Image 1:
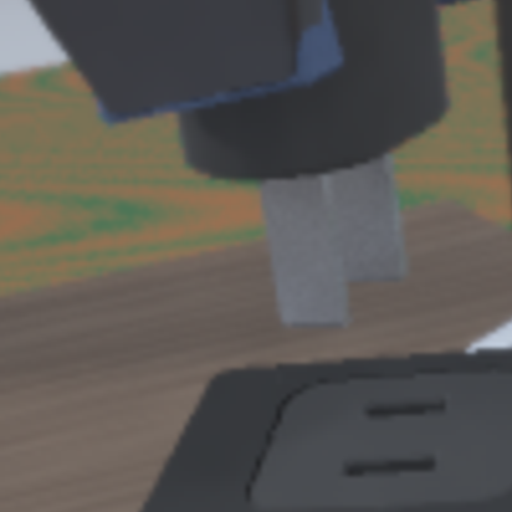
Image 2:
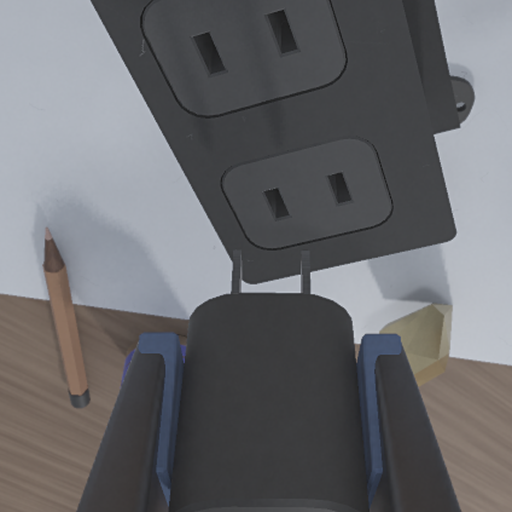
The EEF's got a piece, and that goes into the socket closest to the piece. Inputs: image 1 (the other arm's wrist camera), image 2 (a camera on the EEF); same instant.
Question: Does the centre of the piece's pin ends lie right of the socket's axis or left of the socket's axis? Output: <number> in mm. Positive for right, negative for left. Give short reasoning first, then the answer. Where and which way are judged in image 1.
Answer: Tip at (347, 302), socket at (397, 434)
Gap along the axis ≈ 10.0 mm
Pushed straight in, it lands at (361, 400)
Its miss has a component of 31.2 px left
Scale that way ≈ 10.78 px/mm
Offset = 31.2 / 10.78 = 2.9 mm
Answer: -2.9
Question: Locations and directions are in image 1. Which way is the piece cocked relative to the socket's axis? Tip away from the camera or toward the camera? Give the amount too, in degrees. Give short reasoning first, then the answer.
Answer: If it were straight, the piece would be seen about 72° from end-on
It's seen about 72° from end-on
Its rear end leans 72 - 72 = 0°
Answer: 0 deg
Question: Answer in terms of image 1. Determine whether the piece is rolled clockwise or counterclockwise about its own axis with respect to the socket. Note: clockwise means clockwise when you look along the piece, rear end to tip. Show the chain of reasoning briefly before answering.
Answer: Across its tip, its midline runs from (317, 301) to (378, 302)
Matched to the socket, that would run from (314, 305) to (381, 298)
So it's rolled about 19° clockwise
Answer: Clockwise
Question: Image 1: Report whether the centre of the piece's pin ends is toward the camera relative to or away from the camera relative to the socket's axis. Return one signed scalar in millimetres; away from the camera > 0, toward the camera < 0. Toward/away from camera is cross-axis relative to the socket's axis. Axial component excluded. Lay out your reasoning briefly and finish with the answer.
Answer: Image 1: tip at (347, 302), socket at (397, 434)
Image 2: tip at (271, 259), socket at (308, 197)
Let g be the gap along the axis, d the offset away from image 1's camera, and s the offset to the right in image 1
s ≈ -2.9 mm
In image 1 it looks 12.9 mm out along the axis: 0.92 g + 0.39 d = 12.9
In image 2 it looks -7.5 mm across the axis (right is positive): -0.92 d - 0.4 s = -7.5
Solving: g = 10.0 mm, d = 9.4 mm
Answer: 9.4
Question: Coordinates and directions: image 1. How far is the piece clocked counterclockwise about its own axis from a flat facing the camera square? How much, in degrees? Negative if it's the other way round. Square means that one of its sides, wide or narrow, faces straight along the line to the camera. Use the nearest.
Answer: -29
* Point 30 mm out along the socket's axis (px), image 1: (354, 108)
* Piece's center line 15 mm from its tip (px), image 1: (323, 144)
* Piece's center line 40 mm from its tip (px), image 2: (269, 457)
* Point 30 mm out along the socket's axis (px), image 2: (314, 320)
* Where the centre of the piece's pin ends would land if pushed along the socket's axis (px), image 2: (271, 222)
